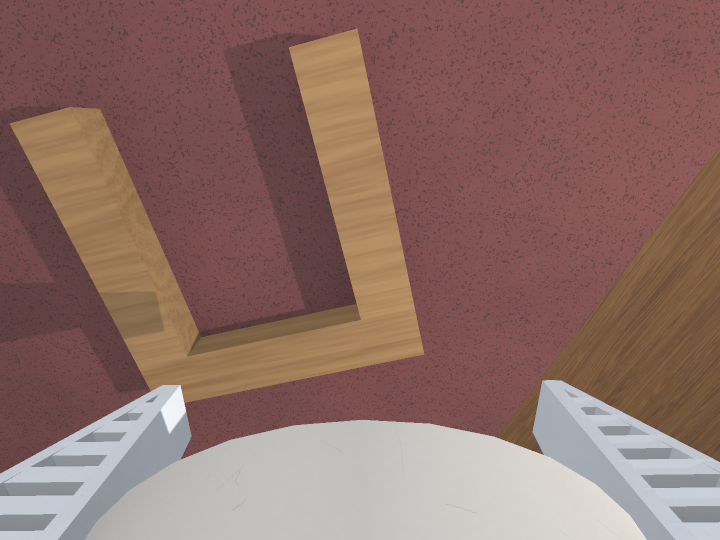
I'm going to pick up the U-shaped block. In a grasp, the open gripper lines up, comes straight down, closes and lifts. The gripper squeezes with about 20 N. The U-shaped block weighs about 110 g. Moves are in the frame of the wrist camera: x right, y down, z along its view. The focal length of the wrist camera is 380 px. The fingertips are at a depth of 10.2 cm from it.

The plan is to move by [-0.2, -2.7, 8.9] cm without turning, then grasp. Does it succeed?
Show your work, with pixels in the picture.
Open fingertips: [263, 291] and [450, 289]
Their height above the table: 0.7 cm
Way in: clear.
The fingers overlap it by 1.1 cm from their tips.
Width at the pads: 3.0 cm
Once gripped, the pads press on it head-on.
Weight: about 110 g
Center of mass: [256, 272], 6.5 cm horizontally from the middle of where it's gripped
The pads can hold that.
Answer: Yes

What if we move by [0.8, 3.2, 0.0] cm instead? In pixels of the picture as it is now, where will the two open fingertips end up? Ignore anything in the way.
[215, 529] and [566, 525]

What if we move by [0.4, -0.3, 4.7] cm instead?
[251, 359] and [491, 356]

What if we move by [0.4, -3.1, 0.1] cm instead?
[204, 293] and [551, 289]

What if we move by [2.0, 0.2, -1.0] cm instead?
[250, 434] and [639, 429]
